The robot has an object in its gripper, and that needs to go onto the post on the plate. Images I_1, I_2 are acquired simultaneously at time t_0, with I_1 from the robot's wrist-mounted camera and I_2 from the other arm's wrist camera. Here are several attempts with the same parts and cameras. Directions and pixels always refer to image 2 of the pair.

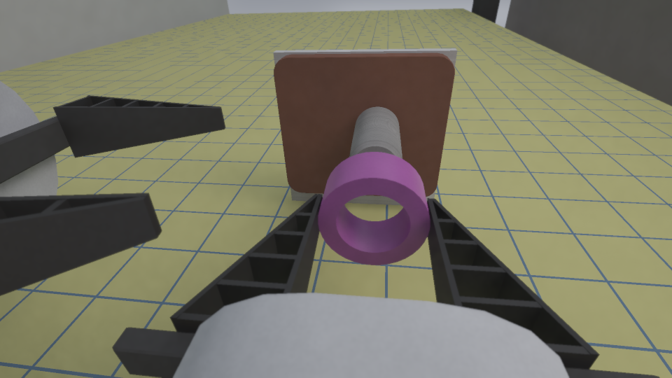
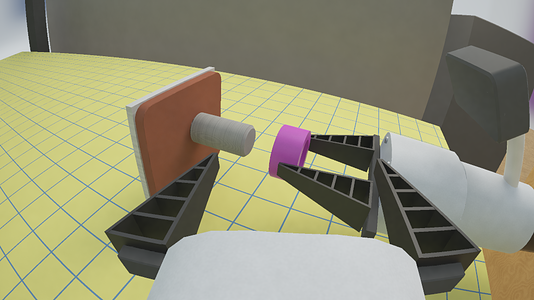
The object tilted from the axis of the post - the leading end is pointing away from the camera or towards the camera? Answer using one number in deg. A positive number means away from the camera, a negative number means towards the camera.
0
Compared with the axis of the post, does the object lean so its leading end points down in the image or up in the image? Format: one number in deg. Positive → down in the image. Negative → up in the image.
0
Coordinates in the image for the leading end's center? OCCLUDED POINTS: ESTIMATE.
(278, 150)
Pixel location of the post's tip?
(250, 141)

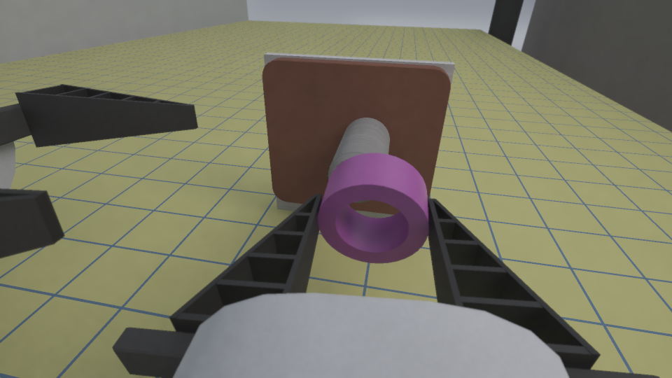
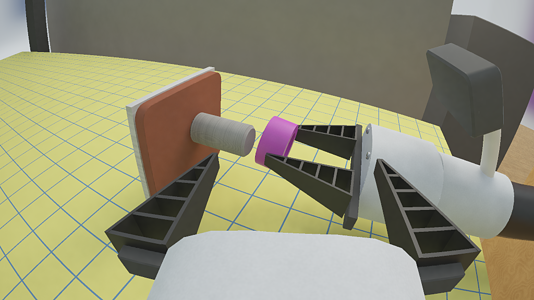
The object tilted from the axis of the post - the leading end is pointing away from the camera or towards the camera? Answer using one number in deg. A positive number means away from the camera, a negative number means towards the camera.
-5
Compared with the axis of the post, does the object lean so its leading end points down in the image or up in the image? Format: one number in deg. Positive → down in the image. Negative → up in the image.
-7
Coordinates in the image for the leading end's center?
(265, 139)
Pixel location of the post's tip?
(250, 141)

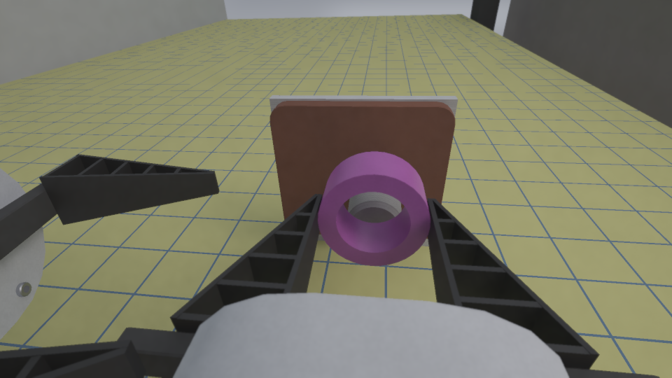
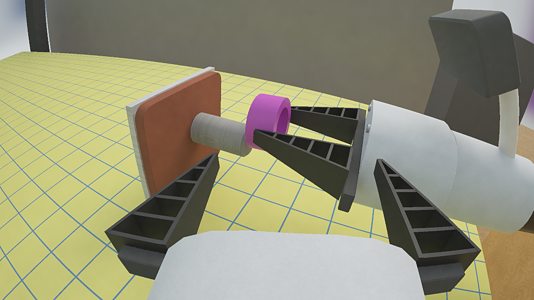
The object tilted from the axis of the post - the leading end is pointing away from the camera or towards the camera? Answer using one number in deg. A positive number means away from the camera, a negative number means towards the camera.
2
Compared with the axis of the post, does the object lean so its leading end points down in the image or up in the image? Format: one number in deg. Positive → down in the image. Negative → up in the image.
3
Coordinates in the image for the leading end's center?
(257, 120)
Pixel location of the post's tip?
(250, 141)
